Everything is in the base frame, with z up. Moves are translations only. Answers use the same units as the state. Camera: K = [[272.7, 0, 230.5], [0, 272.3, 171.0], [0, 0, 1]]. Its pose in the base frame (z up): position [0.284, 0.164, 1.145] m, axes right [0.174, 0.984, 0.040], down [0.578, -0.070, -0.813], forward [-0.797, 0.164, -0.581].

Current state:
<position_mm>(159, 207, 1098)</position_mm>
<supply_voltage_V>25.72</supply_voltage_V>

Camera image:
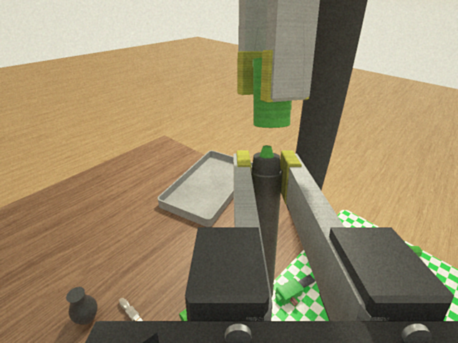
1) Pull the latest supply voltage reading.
25.72 V
